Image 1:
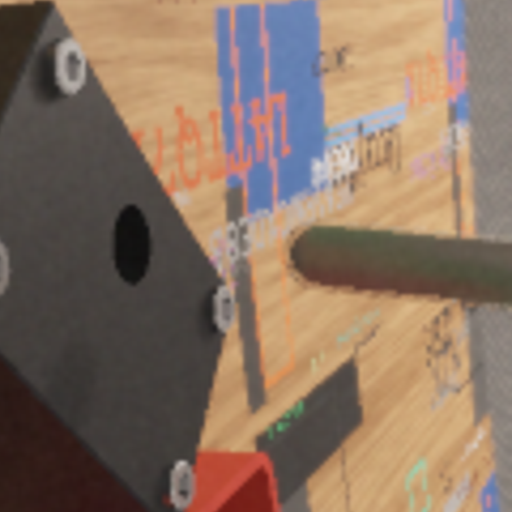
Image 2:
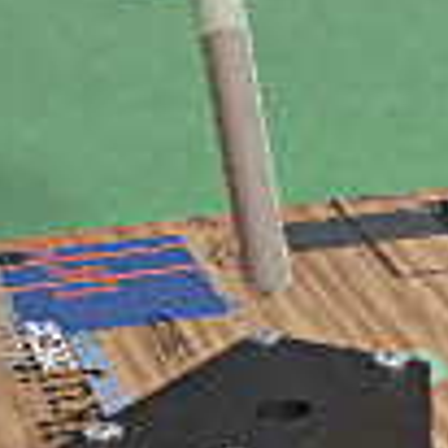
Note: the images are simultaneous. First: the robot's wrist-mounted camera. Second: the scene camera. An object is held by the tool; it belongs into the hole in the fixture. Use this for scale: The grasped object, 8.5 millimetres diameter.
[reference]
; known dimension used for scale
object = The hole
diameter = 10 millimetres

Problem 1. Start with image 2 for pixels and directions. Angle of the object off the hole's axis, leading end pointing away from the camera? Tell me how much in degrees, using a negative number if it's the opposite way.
4
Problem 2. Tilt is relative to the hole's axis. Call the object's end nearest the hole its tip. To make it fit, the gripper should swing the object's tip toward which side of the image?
Left
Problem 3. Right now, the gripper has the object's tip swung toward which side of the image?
Right
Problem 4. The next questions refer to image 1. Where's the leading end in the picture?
[286, 251]
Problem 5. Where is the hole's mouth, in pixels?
[132, 245]
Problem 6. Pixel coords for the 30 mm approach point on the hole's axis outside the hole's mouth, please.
[351, 239]
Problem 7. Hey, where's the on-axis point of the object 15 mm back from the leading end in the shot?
[404, 263]
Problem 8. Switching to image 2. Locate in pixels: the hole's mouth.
[282, 410]
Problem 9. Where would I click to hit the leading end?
[269, 297]
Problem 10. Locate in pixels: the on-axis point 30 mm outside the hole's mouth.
[274, 247]
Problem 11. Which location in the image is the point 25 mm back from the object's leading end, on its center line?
[246, 163]
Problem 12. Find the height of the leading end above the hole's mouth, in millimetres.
21 mm
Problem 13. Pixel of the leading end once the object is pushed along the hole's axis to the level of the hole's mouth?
[275, 411]
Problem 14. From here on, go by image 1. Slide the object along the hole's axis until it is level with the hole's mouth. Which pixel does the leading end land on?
[134, 254]
